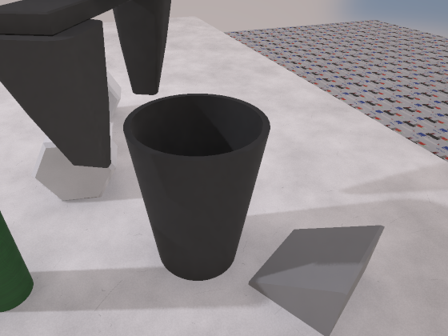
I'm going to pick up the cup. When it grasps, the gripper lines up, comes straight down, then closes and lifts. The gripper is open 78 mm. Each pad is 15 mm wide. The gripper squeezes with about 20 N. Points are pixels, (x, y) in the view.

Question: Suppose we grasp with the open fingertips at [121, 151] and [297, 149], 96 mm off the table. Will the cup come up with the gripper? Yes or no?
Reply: No
